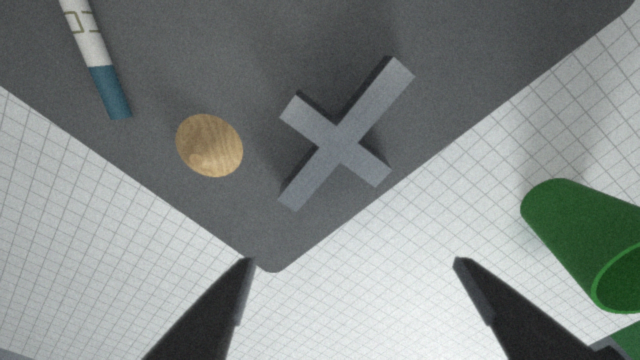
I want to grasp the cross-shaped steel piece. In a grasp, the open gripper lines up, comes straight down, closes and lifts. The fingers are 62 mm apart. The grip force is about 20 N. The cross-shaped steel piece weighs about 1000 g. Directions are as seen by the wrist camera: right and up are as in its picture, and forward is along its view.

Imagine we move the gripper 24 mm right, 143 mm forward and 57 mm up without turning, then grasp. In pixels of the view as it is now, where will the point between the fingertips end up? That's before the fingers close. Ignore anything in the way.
(361, 143)

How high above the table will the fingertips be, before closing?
14 mm

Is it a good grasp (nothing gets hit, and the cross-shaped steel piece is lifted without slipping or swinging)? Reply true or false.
false
